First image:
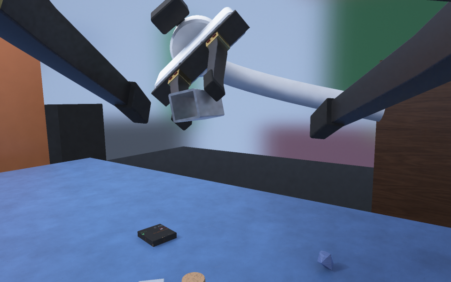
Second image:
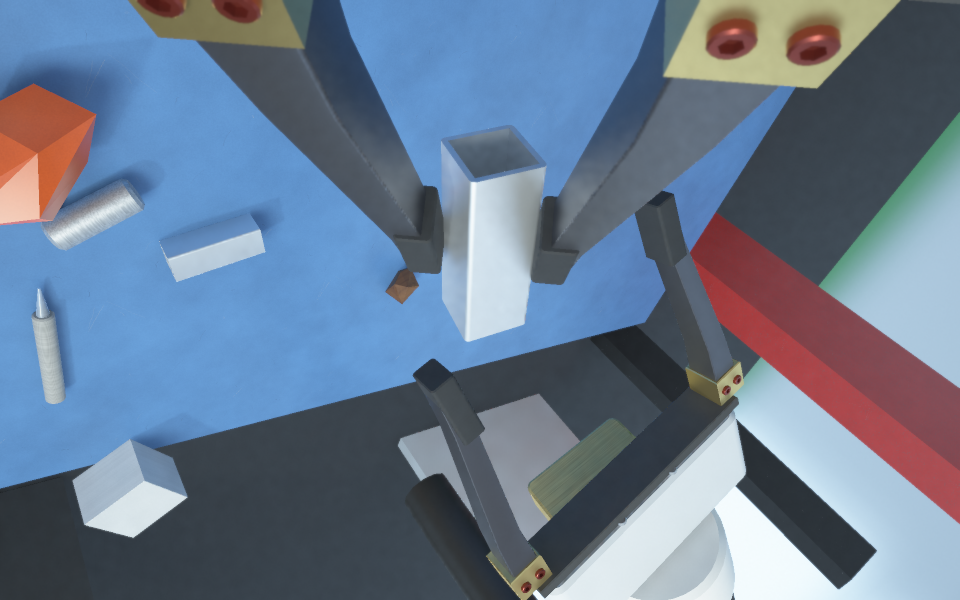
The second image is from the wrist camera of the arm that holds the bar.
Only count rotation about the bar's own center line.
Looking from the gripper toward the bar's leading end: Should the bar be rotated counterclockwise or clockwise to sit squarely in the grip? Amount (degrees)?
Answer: 29° clockwise

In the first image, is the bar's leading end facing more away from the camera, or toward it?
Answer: Toward
